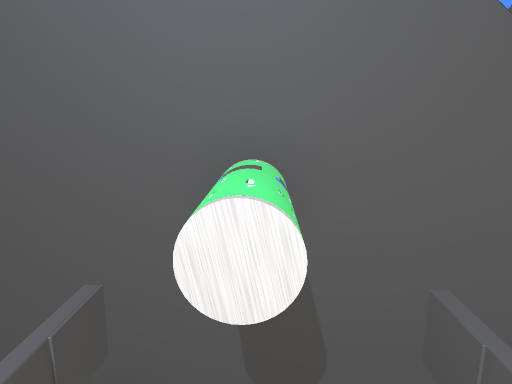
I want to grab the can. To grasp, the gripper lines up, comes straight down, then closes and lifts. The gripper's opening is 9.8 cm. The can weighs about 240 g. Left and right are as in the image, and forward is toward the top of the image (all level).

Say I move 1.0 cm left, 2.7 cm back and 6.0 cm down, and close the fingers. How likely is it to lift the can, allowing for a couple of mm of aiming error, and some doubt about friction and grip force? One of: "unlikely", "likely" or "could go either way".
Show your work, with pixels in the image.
Open fingertips: (144, 303) and (345, 306)
Their height above the table: 10.6 cm
Way in: clear.
The fingers overlap it by 2.8 cm from their tips.
They meet a corner or a slope.
That's too steep for friction to hold.
Answer: unlikely

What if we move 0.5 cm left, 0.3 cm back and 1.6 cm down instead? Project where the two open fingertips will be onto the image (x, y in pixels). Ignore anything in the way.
(112, 304) and (390, 308)

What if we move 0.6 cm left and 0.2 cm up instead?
(83, 325) and (408, 330)
